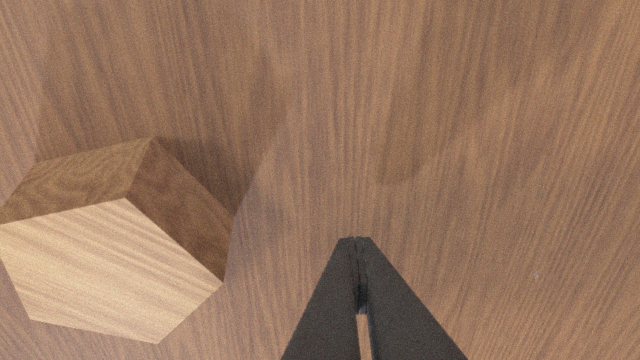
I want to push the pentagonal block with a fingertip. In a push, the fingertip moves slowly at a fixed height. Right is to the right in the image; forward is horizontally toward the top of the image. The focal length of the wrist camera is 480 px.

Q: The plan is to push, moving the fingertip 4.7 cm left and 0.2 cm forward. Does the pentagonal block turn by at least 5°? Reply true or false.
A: false

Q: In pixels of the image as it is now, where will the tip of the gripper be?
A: (194, 249)

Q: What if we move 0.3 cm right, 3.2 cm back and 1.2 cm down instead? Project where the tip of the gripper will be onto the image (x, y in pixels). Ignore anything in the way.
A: (354, 289)
